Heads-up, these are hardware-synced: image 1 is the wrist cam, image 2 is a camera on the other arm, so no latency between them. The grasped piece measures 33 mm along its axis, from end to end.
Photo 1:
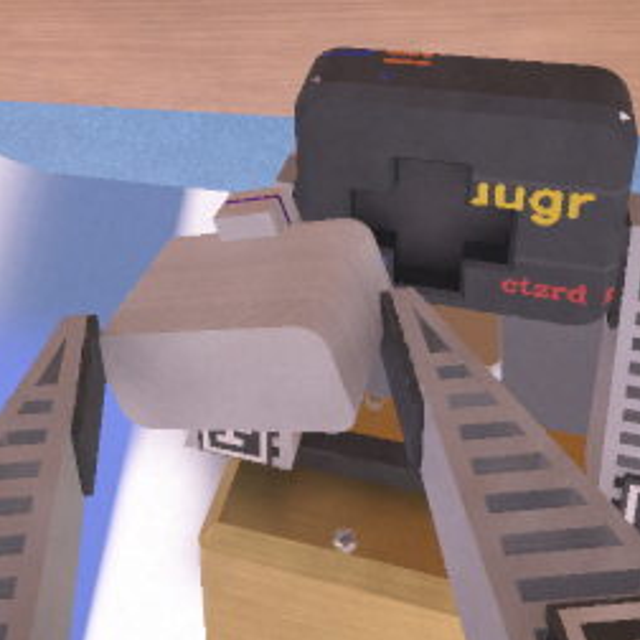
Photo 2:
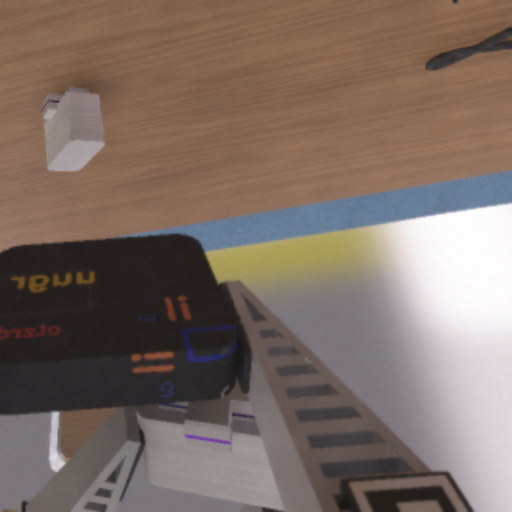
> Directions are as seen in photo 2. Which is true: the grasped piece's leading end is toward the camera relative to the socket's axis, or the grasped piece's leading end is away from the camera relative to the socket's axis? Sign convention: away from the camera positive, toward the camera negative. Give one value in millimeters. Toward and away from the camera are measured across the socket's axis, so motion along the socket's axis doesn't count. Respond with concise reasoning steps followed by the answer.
Leading end at [211, 380], socket at [121, 350]
Gap along the axis ≈ 13.9 mm
Pushed straight in, it lands at [211, 337]
Its miss has a component of 15.0 px away from the camera
Scale that way ≈ 2.69 px/mm
Offset = 15.0 / 2.69 = 5.6 mm
Answer: 5.6
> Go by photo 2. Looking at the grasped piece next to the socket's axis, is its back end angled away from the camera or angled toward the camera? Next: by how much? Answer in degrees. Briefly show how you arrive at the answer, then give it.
Leading end at [211, 380]
30 mm back along its center line: [218, 460]
If it were straight, that would be at [211, 465]
The difference has a component of 5.3 px away from the camera
At about 3.17 px/mm, that's 5.3 / 3.17 = 1.7 mm
Its back end leans asin(1.7 / 30) = 3° that way, so its leading end points toward the camera
Answer: Away, 3°
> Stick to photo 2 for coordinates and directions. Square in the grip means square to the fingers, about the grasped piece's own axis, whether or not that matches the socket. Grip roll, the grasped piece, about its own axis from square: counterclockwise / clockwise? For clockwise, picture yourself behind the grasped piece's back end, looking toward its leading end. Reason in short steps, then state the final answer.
Across its leading end, its midline runs from [162, 374] to [263, 387]
Square in the fingers, that would run from [162, 387] to [260, 374]
So it's rolled about 19° counterclockwise
Answer: Counterclockwise
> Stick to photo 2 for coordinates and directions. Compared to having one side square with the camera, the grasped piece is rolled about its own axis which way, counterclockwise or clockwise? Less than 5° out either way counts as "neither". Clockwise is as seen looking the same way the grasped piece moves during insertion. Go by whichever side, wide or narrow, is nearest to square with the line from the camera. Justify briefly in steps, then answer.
Across its leading end, its midline runs from [162, 374] to [263, 387]
Square to the camera, that would run from [162, 381] to [262, 380]
So it's rolled about 10° counterclockwise
Answer: Counterclockwise
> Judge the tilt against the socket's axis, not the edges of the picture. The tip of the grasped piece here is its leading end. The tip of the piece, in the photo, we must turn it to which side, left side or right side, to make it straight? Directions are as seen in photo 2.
right
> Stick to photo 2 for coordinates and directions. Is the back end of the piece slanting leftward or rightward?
It slants rightward.
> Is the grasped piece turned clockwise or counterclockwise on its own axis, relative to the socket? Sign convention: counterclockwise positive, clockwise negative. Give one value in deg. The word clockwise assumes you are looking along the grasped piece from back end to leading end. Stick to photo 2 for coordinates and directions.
19
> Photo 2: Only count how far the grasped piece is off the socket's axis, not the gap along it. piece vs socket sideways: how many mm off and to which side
23.1 mm, right
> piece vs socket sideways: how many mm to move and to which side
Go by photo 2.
23.1 mm, left
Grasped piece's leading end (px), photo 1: [286, 250]
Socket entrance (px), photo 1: [427, 230]
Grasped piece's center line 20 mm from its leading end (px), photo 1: [246, 325]
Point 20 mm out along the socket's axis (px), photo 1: [415, 305]
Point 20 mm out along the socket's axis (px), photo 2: [125, 412]
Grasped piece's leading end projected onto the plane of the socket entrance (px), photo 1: [303, 204]
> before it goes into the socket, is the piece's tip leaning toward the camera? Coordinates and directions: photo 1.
no
